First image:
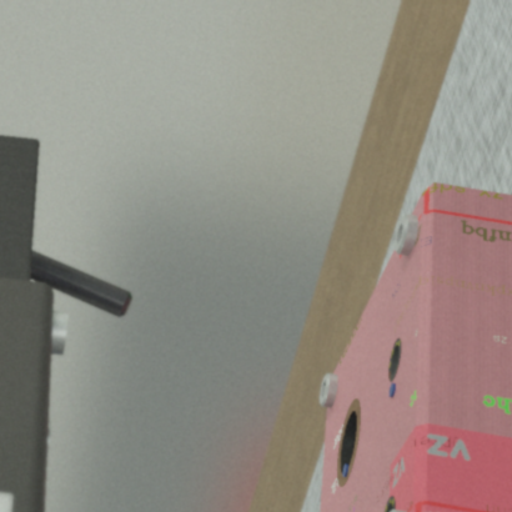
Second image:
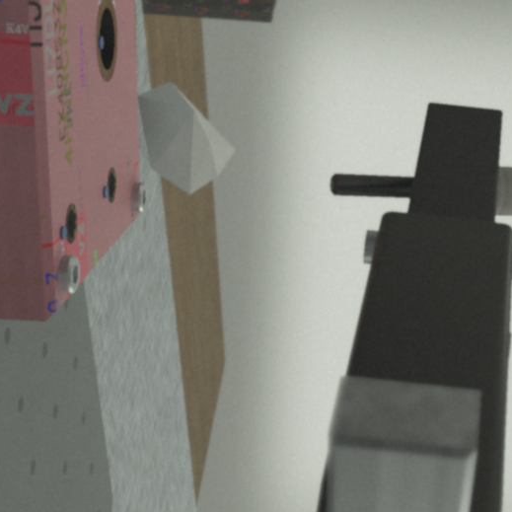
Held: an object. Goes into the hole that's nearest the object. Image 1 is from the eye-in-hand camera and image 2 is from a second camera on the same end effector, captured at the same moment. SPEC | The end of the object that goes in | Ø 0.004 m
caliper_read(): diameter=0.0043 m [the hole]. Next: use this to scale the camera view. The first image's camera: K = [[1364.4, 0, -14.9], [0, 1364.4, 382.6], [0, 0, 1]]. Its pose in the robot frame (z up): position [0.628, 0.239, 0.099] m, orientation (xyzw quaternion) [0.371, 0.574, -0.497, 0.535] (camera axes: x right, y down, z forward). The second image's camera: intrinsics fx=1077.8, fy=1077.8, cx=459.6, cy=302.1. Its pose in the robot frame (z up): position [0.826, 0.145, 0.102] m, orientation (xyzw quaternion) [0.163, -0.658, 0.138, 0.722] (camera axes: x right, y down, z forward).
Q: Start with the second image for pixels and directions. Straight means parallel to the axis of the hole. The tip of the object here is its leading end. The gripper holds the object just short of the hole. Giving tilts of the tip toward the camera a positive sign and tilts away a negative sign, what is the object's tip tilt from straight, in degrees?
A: +15°

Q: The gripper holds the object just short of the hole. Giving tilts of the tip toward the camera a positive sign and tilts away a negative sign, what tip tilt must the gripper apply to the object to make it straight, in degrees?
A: -15°

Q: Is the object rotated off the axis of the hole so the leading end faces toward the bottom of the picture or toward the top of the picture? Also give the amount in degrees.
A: down, 1°

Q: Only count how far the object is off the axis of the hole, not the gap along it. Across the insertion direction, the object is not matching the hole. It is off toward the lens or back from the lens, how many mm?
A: Back from the lens, 2.1 mm.

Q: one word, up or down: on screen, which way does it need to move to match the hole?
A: down

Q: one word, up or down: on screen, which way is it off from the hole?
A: up
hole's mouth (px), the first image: (395, 359)
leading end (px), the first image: (128, 306)
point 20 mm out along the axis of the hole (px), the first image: (250, 335)
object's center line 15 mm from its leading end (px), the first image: (32, 265)
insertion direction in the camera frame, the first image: [0.98, 0.17, -0.07]
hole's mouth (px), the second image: (111, 185)
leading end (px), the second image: (331, 184)
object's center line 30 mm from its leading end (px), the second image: (491, 190)
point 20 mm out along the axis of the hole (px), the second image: (230, 192)
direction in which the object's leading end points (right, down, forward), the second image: [-0.94, 0.00, -0.33]
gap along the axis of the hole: 37.2 mm
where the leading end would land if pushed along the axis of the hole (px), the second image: (114, 170)
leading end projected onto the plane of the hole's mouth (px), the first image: (391, 351)

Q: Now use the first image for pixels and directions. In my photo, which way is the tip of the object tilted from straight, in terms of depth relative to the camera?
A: Toward the camera

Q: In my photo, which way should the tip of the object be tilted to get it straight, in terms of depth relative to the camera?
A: Away from the camera
